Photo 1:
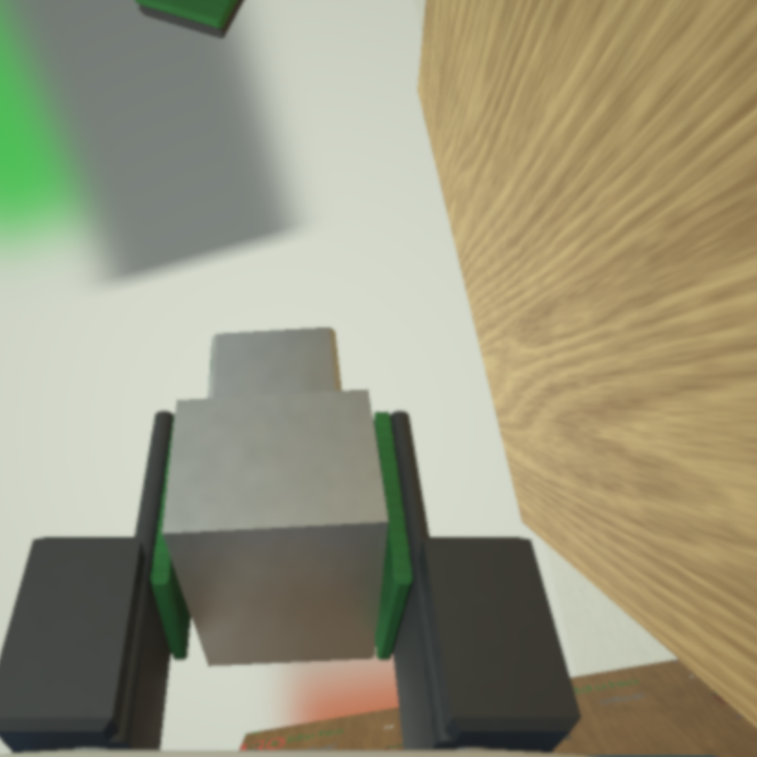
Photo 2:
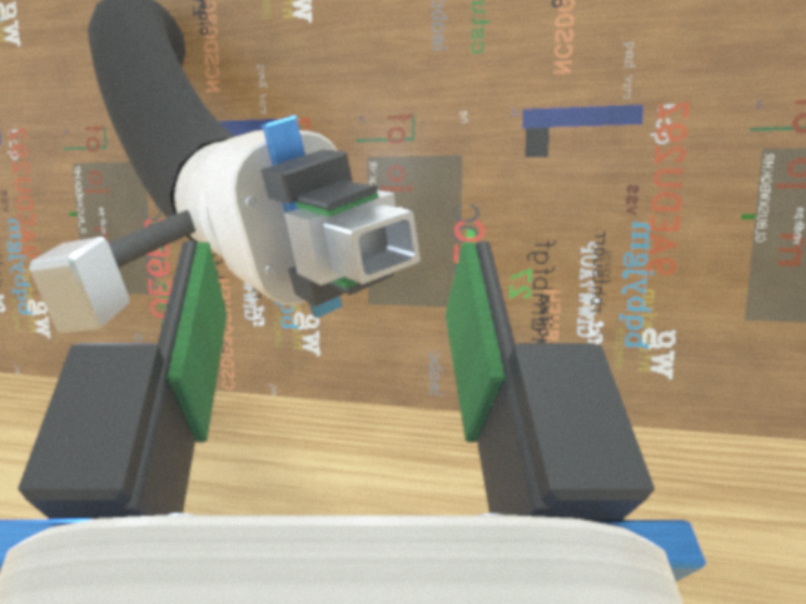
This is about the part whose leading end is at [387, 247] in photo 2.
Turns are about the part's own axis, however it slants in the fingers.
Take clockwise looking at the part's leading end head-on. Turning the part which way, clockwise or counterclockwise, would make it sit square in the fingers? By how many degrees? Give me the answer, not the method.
counterclockwise, 3°
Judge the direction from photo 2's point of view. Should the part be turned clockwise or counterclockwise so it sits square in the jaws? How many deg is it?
counterclockwise, 3°
